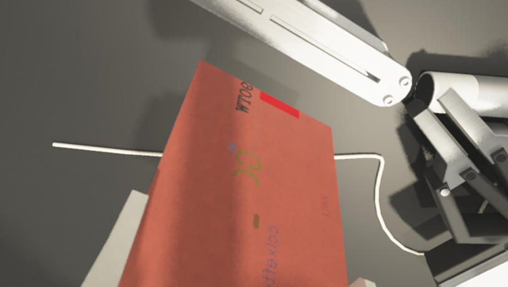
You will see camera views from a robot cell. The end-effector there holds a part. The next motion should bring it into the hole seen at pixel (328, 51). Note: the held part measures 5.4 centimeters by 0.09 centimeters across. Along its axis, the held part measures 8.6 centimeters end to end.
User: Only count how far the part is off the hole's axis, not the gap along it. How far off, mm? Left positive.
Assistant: 25.8 mm

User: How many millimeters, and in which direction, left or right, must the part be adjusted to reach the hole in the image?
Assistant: 25.8 mm, right

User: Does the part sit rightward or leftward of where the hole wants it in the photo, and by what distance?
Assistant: Leftward, 25.8 mm

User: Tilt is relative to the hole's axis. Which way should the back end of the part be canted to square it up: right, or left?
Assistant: It should be canted right.

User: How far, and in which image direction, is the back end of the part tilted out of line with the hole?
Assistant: 7° to the left

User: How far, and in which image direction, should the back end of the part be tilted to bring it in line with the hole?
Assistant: 7° to the right

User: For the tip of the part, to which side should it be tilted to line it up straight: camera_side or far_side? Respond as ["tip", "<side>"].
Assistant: ["tip", "far_side"]

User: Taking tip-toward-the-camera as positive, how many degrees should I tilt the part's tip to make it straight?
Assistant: -7 degrees

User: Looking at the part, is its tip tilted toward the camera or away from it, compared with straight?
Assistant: toward
